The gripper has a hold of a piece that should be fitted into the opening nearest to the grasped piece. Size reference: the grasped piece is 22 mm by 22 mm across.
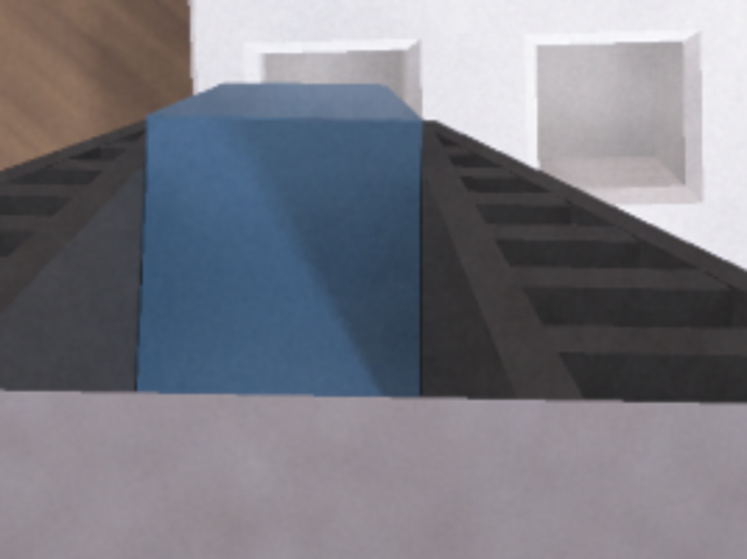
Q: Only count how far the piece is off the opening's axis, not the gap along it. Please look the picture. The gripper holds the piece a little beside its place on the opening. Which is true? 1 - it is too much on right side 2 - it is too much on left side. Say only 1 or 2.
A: 2
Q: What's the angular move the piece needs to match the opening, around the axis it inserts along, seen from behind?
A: 3 degrees counterclockwise
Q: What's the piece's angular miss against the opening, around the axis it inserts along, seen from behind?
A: 3 degrees clockwise
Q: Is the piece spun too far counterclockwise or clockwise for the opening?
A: Clockwise
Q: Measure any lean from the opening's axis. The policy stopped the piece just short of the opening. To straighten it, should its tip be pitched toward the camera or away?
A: Its tip should be pitched toward the camera.
